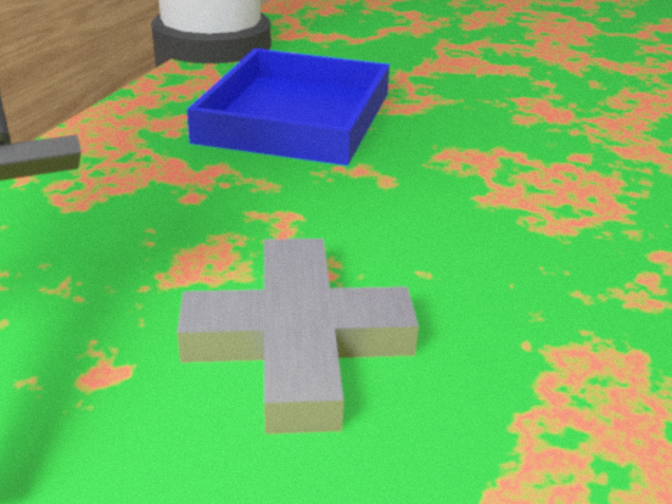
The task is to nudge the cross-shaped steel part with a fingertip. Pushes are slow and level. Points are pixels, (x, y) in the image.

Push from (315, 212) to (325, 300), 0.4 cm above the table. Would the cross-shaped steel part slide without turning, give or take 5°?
No
